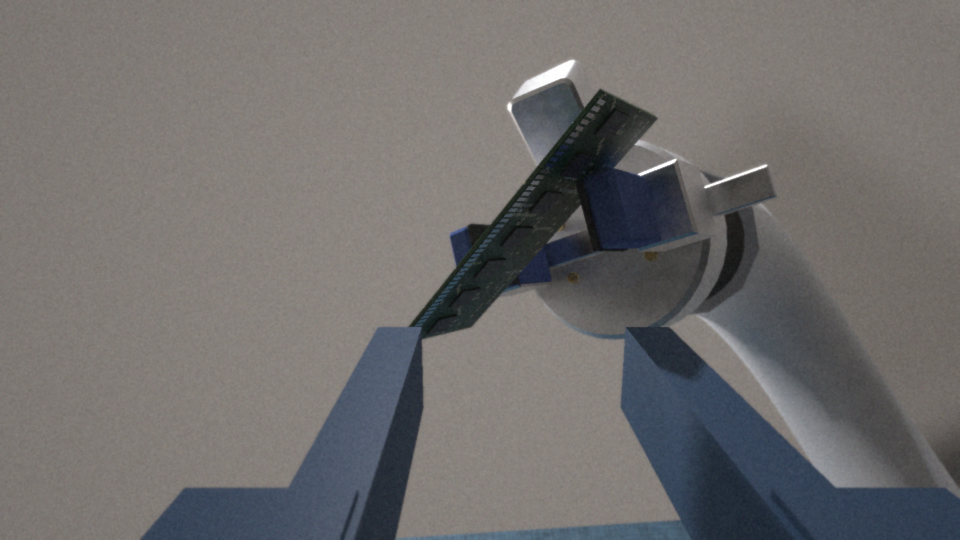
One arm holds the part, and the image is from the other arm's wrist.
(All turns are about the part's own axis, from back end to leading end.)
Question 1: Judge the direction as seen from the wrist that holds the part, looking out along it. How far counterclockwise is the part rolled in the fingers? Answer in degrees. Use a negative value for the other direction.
-27
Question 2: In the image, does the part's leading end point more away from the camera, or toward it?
toward
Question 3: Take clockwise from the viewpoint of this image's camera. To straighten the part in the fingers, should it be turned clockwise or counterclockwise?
clockwise
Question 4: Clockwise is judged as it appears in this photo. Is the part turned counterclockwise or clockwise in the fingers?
counterclockwise
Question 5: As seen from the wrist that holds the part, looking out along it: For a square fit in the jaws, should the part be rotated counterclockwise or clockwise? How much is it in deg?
27° counterclockwise
